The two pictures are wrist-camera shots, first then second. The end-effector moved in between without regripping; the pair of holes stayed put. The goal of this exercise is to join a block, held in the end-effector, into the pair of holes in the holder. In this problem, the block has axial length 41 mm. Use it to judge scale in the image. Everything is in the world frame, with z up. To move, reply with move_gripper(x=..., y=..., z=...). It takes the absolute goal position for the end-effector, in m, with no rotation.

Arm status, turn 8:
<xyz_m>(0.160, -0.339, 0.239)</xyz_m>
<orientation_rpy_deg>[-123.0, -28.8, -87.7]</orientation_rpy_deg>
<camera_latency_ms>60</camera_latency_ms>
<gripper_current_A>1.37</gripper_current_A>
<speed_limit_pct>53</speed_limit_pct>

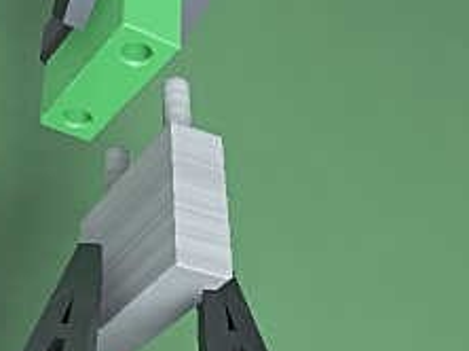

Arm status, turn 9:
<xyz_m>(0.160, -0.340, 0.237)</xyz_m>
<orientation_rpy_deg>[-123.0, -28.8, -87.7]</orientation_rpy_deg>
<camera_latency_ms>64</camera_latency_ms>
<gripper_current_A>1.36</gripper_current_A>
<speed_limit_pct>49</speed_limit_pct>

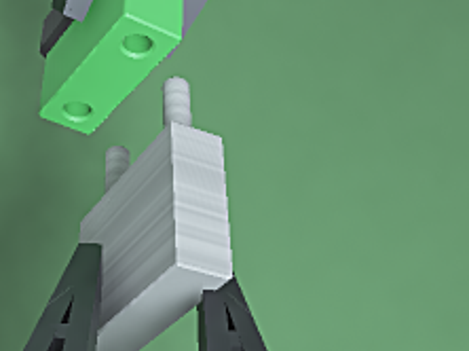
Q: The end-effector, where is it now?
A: (0.160, -0.340, 0.237)
